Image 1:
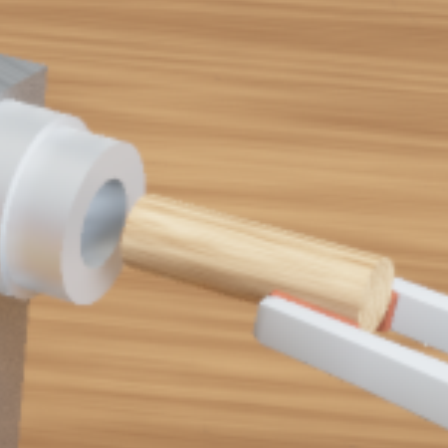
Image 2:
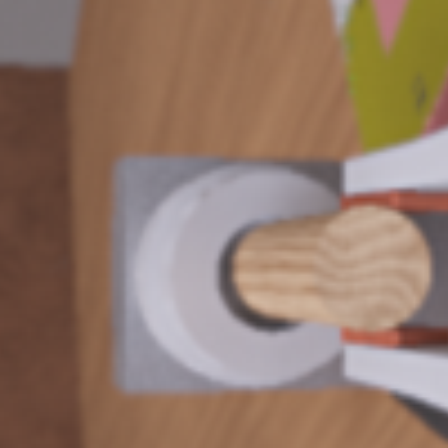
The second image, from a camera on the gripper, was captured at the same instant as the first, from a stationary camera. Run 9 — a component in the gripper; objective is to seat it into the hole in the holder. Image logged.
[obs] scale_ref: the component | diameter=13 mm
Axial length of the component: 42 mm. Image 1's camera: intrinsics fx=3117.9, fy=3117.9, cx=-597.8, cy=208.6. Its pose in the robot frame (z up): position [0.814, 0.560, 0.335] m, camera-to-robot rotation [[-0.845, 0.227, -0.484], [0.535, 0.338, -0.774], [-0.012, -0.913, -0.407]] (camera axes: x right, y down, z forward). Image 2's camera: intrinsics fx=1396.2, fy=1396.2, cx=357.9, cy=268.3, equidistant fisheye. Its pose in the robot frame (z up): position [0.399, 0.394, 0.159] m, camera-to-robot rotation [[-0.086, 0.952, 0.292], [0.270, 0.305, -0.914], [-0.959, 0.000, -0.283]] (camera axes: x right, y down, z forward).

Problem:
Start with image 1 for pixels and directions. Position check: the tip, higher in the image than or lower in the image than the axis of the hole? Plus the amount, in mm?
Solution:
higher, 0.6 mm
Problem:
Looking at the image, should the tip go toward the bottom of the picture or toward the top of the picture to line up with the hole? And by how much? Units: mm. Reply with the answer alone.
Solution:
down, 0.6 mm
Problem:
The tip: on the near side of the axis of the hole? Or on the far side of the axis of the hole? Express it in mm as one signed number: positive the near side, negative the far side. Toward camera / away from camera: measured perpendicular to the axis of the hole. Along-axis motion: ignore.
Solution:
-0.7
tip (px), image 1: (140,230)
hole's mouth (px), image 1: (103,224)
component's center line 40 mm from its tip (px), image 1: (365,293)
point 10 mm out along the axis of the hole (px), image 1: (157,239)
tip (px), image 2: (282,268)
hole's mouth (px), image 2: (273,275)
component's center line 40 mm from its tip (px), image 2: (366,268)
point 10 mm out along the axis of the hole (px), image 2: (290,275)
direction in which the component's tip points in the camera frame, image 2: [-0.28, 0.00, 0.96]
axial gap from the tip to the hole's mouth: 6.3 mm
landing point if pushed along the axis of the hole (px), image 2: (271,268)
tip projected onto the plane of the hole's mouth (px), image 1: (106,221)
